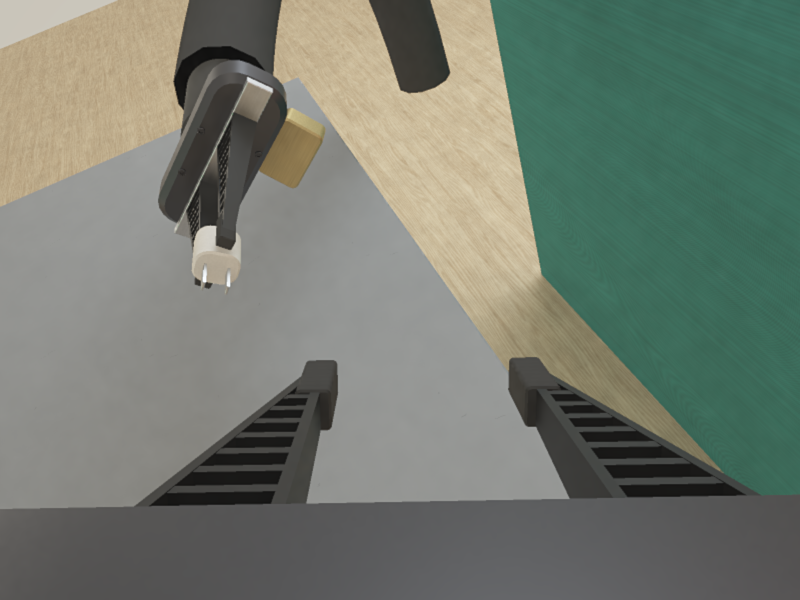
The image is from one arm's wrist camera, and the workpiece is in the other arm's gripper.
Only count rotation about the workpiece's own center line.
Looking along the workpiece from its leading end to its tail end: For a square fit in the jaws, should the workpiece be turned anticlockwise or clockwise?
Clockwise
